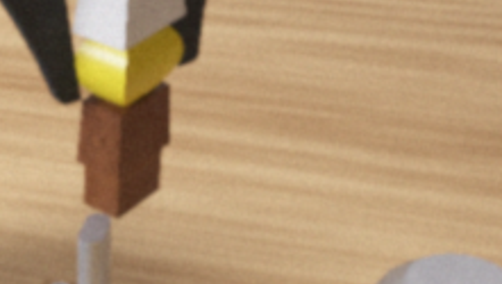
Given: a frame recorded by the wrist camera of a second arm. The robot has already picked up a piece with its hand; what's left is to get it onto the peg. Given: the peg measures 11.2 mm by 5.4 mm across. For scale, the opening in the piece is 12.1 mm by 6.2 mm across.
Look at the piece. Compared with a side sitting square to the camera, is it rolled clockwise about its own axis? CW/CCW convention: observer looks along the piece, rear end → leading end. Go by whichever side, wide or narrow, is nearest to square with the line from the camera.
yes
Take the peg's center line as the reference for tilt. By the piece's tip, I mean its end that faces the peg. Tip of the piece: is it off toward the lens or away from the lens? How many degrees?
Away from the lens, 2°
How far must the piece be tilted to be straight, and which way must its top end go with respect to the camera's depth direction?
2 degrees, top end away from the camera
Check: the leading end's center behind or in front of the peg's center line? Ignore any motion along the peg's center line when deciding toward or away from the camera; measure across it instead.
behind
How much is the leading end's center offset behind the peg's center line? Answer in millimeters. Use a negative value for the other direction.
11.7
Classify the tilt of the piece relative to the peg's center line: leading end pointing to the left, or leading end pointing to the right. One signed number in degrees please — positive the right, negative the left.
-1
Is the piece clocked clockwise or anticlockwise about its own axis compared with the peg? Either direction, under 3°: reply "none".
clockwise
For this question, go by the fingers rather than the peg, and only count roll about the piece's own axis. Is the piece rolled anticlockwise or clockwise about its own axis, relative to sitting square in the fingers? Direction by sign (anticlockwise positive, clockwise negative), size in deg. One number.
26
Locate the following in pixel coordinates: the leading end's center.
(121, 196)
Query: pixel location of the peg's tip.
(94, 227)
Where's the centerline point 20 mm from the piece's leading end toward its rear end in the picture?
(125, 117)
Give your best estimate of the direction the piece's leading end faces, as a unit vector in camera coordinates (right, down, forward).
[0.04, 0.86, 0.51]
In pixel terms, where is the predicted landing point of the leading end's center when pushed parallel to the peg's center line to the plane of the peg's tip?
(121, 198)
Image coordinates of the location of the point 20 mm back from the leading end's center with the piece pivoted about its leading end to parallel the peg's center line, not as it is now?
(122, 115)
